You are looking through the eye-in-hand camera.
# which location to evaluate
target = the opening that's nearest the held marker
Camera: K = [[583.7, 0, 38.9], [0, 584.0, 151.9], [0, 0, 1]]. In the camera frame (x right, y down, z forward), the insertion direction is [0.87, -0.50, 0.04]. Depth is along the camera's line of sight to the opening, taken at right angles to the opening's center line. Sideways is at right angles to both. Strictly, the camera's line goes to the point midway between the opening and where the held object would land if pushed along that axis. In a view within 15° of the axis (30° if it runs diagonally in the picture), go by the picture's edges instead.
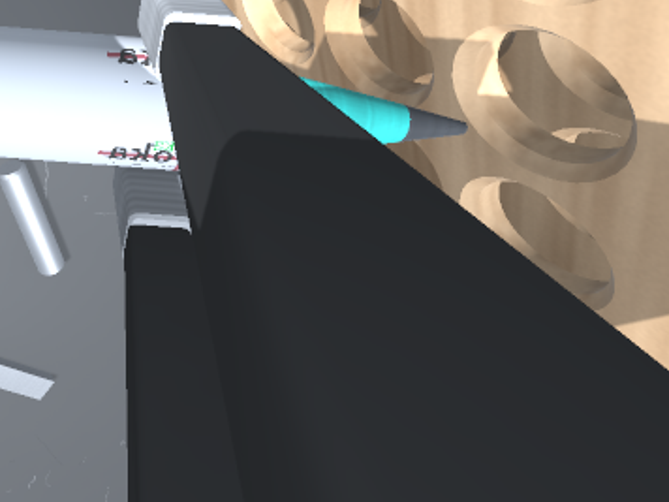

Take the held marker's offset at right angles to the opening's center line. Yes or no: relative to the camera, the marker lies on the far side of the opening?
Yes
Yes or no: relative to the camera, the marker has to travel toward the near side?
Yes
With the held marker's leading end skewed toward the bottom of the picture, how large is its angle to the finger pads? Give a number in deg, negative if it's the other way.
0
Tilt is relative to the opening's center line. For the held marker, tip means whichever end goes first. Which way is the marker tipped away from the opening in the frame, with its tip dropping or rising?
dropping
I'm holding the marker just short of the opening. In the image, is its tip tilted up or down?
Down
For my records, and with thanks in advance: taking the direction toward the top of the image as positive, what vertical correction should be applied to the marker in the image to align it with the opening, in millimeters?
-2 mm
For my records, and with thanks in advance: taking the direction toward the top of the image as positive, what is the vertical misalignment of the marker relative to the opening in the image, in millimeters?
+2 mm
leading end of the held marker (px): [462, 128]
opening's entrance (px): [532, 104]
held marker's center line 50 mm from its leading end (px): [124, 101]
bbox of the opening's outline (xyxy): [463, 37, 618, 170]
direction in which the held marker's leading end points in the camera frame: [1.00, 0.08, 0.00]
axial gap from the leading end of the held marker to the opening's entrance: 7 mm
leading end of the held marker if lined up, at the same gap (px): [488, 130]
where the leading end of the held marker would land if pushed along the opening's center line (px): [504, 103]
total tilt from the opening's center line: 34 degrees
